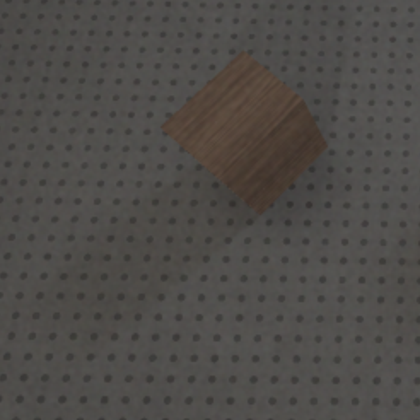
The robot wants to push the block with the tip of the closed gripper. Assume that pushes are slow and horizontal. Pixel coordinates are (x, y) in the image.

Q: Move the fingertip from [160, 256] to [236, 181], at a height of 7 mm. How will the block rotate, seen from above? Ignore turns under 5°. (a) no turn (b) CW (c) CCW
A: a
